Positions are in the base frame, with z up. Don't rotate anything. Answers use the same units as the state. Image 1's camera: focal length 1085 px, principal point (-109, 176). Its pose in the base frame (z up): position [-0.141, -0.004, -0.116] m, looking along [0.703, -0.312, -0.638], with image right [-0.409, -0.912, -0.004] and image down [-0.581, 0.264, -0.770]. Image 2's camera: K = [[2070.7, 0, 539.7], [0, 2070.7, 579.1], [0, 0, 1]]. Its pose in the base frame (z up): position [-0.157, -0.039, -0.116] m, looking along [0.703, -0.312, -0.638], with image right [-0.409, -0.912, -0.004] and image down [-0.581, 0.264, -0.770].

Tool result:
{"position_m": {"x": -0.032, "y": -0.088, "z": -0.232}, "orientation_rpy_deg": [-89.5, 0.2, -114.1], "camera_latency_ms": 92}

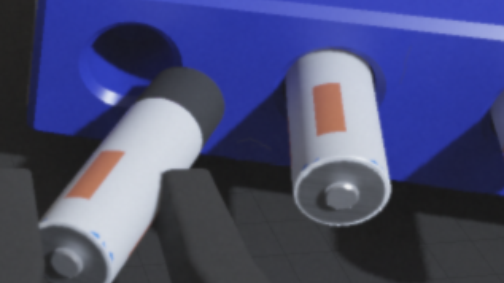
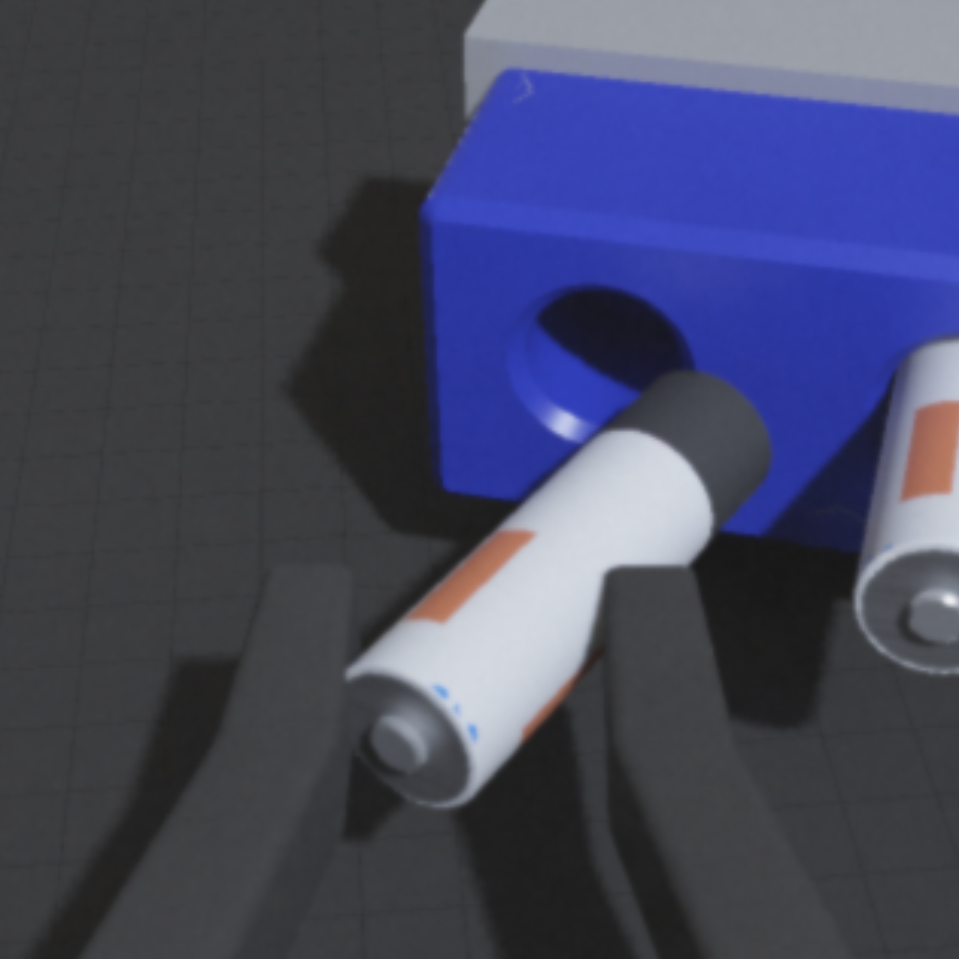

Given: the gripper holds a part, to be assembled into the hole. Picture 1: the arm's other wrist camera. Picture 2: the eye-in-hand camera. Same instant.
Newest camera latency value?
92 ms
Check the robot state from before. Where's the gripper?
{"x": -0.032, "y": -0.088, "z": -0.232}
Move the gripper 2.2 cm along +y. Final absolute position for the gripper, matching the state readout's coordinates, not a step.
{"x": -0.032, "y": -0.066, "z": -0.232}
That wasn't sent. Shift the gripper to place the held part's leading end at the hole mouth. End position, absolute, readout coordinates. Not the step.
{"x": -0.023, "y": -0.081, "z": -0.228}
